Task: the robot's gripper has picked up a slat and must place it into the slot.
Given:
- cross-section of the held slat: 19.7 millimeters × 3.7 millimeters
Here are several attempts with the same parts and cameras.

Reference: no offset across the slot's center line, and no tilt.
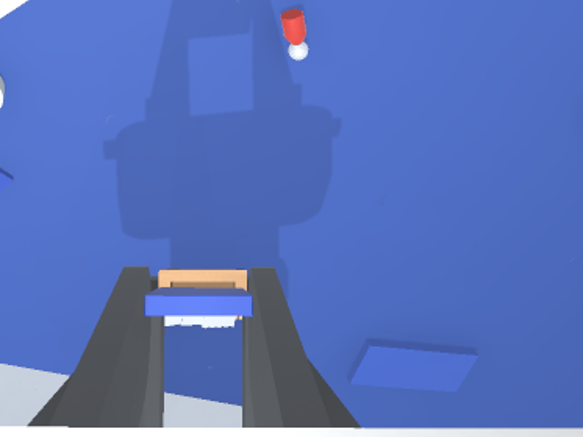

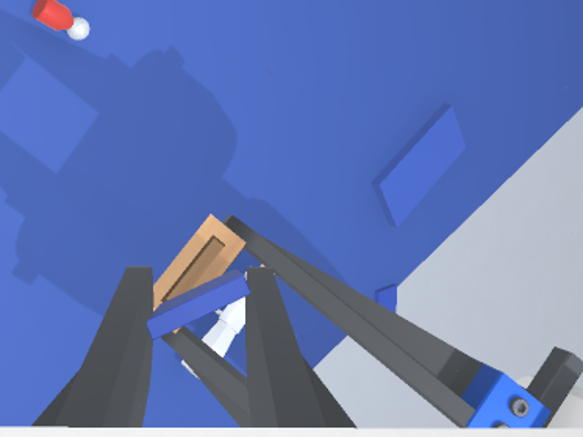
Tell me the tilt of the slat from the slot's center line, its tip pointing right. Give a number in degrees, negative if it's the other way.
-1
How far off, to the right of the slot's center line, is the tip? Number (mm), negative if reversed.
2.0
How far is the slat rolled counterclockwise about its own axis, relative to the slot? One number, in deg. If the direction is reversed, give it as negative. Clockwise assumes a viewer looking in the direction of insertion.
-27
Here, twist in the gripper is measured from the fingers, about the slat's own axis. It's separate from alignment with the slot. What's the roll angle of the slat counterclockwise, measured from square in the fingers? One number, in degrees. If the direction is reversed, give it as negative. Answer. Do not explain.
25
